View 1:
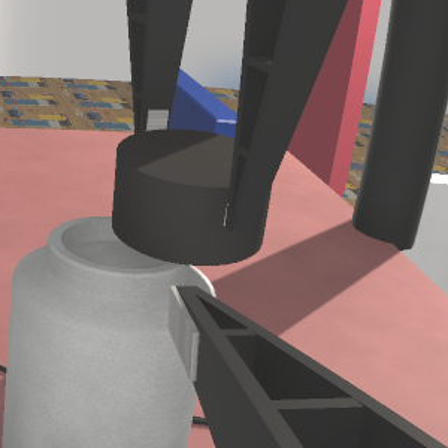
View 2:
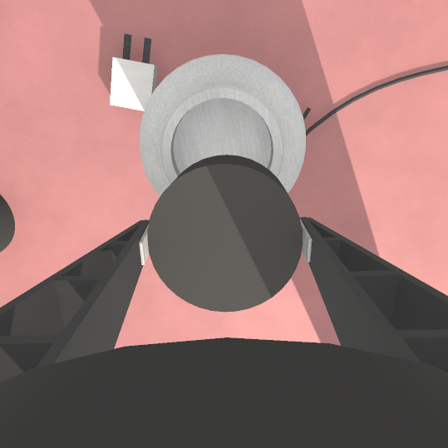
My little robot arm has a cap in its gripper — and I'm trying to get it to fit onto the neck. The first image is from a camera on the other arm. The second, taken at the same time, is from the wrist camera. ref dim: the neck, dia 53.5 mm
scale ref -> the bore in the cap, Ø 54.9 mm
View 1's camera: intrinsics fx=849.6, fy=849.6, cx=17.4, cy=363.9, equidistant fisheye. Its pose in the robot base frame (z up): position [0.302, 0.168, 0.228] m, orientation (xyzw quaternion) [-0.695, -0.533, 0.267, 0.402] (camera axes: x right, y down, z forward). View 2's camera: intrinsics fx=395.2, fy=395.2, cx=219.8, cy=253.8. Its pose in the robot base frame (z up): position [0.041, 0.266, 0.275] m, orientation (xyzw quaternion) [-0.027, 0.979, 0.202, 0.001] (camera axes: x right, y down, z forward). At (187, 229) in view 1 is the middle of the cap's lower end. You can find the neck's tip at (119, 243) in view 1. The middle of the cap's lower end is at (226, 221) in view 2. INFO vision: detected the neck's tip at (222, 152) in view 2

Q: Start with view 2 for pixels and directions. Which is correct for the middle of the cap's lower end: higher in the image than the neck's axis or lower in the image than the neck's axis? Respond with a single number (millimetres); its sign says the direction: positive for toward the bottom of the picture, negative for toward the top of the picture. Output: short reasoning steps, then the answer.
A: Leading end at (226, 221), neck at (222, 152)
Gap along the axis ≈ 2.1 mm
Pushed straight on, it lands at (226, 220)
Its miss has a component of 67.0 px toward the bottom of the picture
Scale that way ≈ 2.23 px/mm
Offset = 67.0 / 2.23 = 30.0 mm
Final answer: 30.0

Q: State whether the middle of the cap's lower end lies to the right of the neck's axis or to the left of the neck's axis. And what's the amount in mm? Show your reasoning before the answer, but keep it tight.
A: Leading end at (226, 221), neck at (222, 152)
Gap along the axis ≈ 2.1 mm
Pushed straight on, it lands at (226, 220)
Its miss has a component of 5.0 px right
Scale that way ≈ 2.26 px/mm
Offset = 5.0 / 2.26 = 2.2 mm
Final answer: Right, 2.2 mm

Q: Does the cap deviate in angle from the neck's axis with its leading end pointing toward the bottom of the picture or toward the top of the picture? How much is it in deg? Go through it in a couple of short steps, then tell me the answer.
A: Leading end at (226, 221)
30 mm back along its center line: (224, 242)
If it were straight, that would be at (226, 246)
The difference has a component of 4.2 px toward the top of the picture
At about 2.43 px/mm, that's 4.2 / 2.43 = 1.7 mm
Its tail end leans asin(1.7 / 30) = 3° that way, so its leading end points toward the bottom of the picture
Final answer: Down, 3°

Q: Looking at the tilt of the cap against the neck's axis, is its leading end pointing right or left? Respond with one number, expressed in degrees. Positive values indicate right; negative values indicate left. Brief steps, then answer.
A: Leading end at (226, 221)
30 mm back along its center line: (224, 242)
If it were straight, that would be at (226, 246)
The difference has a component of 2.5 px left
At about 2.61 px/mm, that's 2.5 / 2.61 = 1.0 mm
Its tail end leans asin(1.0 / 30) = 2° that way, so its leading end points right
Final answer: 2
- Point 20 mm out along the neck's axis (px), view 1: (125, 192)
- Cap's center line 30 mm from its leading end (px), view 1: (195, 157)
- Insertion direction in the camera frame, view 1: [-0.06, 0.84, 0.53]
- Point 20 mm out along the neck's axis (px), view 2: (221, 161)
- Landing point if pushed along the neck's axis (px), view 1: (186, 234)

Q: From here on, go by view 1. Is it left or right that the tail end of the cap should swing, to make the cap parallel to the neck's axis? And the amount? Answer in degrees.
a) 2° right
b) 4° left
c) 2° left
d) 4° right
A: a

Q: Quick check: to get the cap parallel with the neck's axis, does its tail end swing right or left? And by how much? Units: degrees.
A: Right, 2°

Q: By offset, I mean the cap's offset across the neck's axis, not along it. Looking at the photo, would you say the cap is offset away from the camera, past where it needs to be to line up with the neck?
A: Yes

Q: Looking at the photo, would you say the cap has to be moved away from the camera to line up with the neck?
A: No
